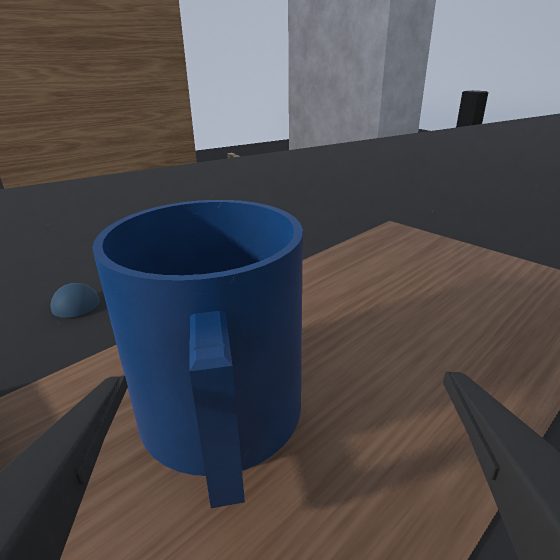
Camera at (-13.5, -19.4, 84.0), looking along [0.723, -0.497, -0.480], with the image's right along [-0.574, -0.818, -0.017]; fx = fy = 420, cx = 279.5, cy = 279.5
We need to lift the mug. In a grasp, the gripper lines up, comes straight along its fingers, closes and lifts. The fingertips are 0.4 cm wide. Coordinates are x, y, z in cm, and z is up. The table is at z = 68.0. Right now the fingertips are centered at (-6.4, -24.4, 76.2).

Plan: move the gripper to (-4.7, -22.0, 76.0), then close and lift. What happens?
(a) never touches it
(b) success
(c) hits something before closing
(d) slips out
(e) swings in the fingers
a

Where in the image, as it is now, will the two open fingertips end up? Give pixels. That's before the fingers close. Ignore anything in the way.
(22, 389) and (334, 385)

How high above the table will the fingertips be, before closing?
8.0 cm

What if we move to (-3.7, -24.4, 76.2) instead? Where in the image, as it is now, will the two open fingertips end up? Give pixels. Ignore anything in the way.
(100, 333) and (370, 329)

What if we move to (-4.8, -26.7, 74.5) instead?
(187, 367) and (437, 364)

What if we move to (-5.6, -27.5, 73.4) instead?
(220, 393) and (463, 390)

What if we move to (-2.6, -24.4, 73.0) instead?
(112, 390) and (342, 387)

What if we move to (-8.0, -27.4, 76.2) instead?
(248, 369) and (557, 365)

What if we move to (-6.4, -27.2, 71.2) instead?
(229, 454) and (467, 452)

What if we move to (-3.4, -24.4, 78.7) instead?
(79, 259) and (370, 255)
